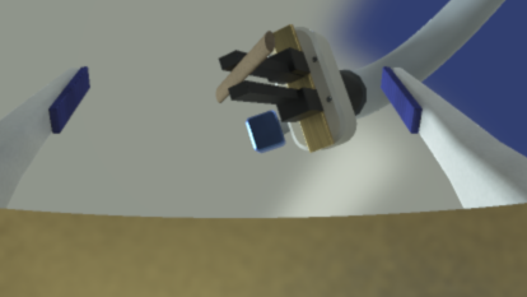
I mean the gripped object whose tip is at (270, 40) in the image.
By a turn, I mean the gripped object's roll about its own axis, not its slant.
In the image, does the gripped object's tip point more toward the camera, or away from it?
Toward

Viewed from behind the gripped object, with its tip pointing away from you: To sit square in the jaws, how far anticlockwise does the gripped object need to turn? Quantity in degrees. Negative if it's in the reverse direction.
-16.8
